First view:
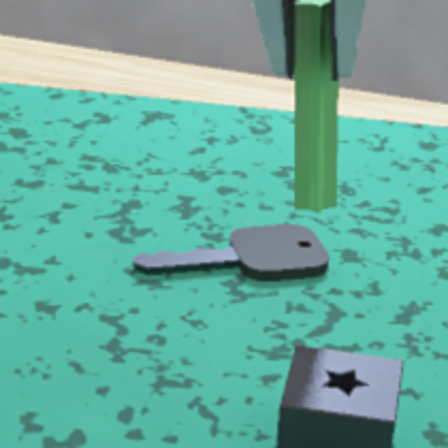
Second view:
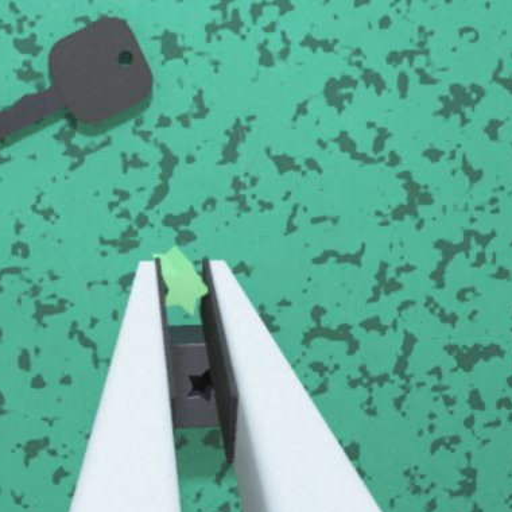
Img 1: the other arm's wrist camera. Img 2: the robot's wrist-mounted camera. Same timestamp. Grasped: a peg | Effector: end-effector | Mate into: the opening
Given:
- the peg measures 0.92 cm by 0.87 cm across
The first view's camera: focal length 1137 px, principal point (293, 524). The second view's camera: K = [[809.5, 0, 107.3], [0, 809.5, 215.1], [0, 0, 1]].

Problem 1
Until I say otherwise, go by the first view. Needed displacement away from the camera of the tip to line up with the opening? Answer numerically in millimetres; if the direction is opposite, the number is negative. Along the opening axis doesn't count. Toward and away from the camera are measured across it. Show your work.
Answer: The first view: tip at (314, 206), opening at (343, 381)
The second view: tip at (168, 265), opening at (203, 386)
Let g be the gap along the axis, d the offset away from the first view's camera, and s the offset to the right in the first view
s ≈ -10.2 mm
In the first view it looks 36.7 mm out along the axis: 0.83 g + 0.56 d + 0.01 s = 36.7
In the second view it looks -27.1 mm out along the axis: 0.38 g - 0.83 d + 0.41 s = -27.1
Solving: g = 19.6 mm, d = 36.6 mm
Answer: -36.6
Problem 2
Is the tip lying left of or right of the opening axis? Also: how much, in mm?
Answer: 10.2 mm left
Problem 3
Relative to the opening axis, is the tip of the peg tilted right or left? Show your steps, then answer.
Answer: Tip at (314, 206)
30 mm back along its center line: (315, 61)
If it were straight, that would be at (327, 66)
The difference has a component of 13.1 px left
At about 4.98 px/mm, that's 13.1 / 4.98 = 2.6 mm
Its rear end leans asin(2.6 / 30) = 5° that way, so its tip points right
Answer: Right
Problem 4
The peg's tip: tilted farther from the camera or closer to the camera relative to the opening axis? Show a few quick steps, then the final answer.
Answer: If it were straight, the peg would be seen about 64° from end-on
It's seen about 70° from end-on
Its rear end leans 70 - 64 = 6° farther from the camera, so its tip points closer to the camera
Answer: Closer
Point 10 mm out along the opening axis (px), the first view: (349, 339)
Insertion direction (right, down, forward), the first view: [-0.08, 0.75, 0.66]
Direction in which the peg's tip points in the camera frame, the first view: [0.00, 0.81, 0.59]
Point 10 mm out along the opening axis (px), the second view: (211, 399)
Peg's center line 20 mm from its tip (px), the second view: (175, 275)
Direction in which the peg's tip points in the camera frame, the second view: [0.01, -0.05, 1.00]
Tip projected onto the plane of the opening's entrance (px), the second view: (156, 250)
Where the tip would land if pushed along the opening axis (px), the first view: (306, 286)
